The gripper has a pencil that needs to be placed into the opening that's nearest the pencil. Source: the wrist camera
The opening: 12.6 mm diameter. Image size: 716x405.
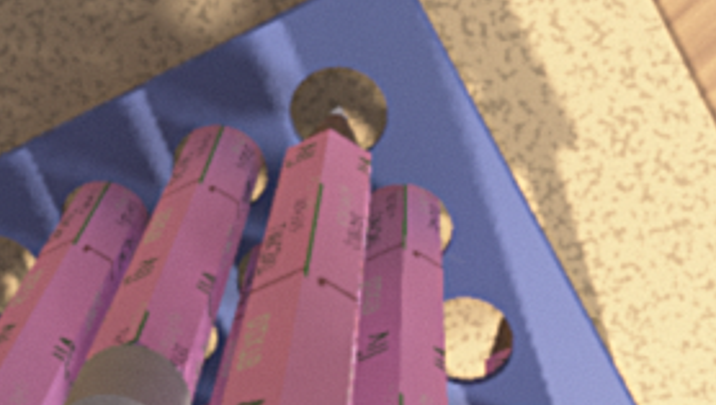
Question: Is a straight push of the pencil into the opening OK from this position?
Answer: Yes. It's lined up and straight, so push it straight in.
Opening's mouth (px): (338, 113)
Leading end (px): (339, 111)
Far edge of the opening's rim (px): (330, 159)
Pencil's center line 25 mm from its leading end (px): (325, 188)
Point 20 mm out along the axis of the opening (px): (327, 173)
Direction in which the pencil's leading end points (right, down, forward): [0.14, -0.24, 0.96]
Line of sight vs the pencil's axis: 20 degrees
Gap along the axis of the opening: 0.2 mm
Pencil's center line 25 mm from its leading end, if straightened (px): (325, 188)
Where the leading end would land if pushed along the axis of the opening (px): (339, 111)
